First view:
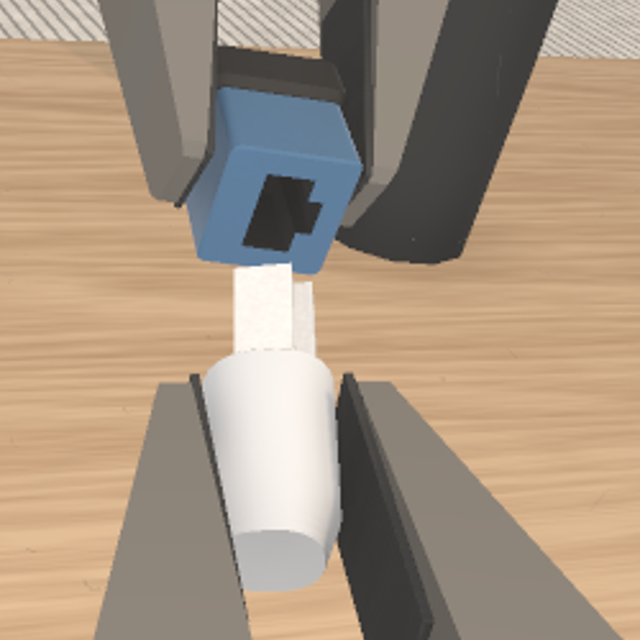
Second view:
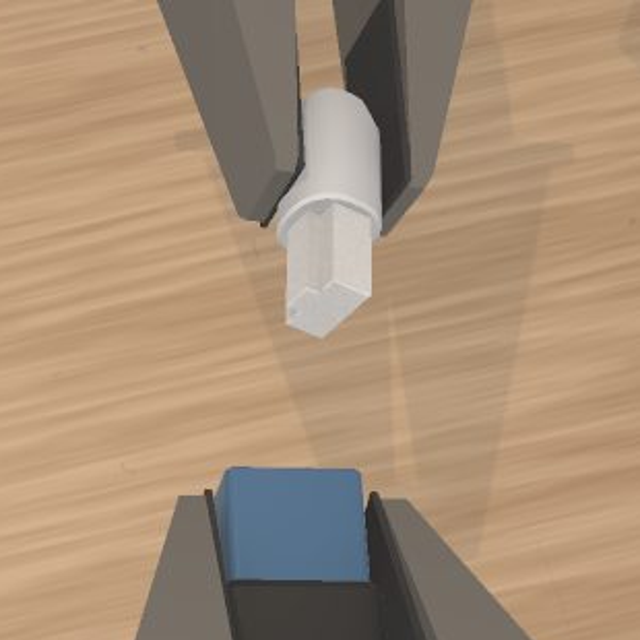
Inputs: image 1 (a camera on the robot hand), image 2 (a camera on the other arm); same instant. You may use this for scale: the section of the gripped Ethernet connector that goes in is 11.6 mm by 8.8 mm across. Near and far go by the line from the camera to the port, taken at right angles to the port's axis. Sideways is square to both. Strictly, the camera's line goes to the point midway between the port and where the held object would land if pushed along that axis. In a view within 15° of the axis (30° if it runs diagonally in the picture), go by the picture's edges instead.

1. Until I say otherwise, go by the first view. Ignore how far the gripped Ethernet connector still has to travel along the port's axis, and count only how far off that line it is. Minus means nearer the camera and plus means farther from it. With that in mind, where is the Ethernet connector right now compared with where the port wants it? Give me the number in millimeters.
-7.4 mm
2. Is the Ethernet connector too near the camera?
Yes
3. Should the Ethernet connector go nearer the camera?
No
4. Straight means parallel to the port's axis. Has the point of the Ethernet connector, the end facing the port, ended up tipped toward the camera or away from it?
Toward the camera
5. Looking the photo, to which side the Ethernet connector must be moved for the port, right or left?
Right
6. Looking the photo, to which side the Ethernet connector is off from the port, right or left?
Left
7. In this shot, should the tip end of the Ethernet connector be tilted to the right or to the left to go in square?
It should be tilted to the left.
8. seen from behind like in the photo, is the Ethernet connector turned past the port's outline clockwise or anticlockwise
anticlockwise
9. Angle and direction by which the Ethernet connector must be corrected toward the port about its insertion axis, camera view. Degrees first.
23° clockwise
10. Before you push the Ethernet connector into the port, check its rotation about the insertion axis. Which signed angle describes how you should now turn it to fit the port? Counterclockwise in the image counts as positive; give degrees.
-23°
